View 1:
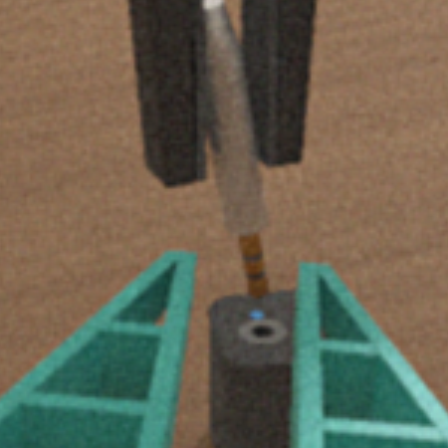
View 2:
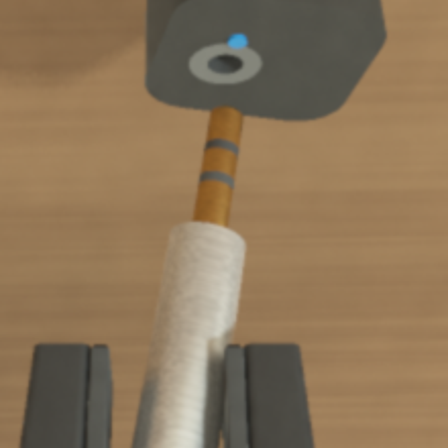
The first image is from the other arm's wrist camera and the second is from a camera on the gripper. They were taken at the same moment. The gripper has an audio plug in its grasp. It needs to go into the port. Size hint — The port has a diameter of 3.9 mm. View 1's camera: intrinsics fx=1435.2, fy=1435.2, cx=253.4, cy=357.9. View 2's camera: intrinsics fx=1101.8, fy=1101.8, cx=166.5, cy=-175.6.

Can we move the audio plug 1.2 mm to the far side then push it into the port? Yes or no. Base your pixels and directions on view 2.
No. Tilt the audio plug's tail end 10.1 degrees right, pivoting on its tip. Then make that move, and guide it straight in.
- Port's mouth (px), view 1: x=262, y=331
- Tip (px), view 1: x=259, y=294
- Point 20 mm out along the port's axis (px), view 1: x=264, y=224
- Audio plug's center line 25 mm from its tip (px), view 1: x=235, y=162
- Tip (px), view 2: x=227, y=111
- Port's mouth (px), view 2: x=225, y=63
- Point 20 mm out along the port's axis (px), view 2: x=233, y=242
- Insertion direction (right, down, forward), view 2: [0.00, -0.71, 0.71]
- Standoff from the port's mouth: 6.5 mm
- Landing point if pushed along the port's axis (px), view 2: x=225, y=57
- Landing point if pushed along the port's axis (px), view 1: x=259, y=328

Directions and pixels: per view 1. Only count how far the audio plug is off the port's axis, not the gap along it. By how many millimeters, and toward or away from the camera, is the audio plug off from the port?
1.1 mm away from the camera.

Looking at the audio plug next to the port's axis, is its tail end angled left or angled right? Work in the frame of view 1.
Left

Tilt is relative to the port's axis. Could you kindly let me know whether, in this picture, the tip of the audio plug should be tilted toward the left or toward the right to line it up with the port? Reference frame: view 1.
The tip should be tilted toward the left.
